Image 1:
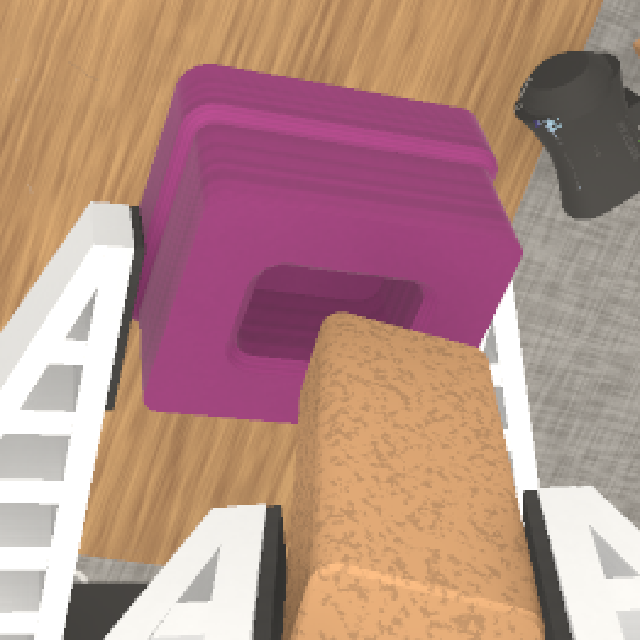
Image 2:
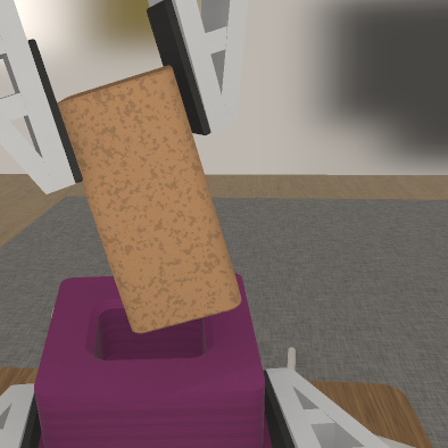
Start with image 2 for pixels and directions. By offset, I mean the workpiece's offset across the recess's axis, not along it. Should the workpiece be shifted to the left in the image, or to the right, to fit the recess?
It should be shifted to the left.

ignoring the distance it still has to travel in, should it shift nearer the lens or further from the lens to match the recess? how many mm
further from the lens, 1 mm

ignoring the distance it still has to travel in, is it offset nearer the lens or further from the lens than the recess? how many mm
nearer the lens, 1 mm

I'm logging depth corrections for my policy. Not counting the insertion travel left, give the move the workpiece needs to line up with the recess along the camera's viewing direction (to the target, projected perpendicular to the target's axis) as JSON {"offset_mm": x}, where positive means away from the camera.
{"offset_mm": 1}

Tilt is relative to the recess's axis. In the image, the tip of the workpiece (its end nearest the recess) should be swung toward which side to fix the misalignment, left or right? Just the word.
left

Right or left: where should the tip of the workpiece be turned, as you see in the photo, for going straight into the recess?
left

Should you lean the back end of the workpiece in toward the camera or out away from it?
toward

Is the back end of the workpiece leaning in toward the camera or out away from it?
away

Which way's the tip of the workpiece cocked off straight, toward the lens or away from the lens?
Toward

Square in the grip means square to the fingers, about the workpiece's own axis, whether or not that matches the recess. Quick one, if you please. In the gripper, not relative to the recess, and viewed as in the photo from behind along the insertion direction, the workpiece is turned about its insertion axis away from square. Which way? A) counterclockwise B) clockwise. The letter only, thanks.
B

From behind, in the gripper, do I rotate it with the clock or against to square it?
against

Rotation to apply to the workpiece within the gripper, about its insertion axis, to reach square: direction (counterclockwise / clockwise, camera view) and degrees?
counterclockwise, 20°
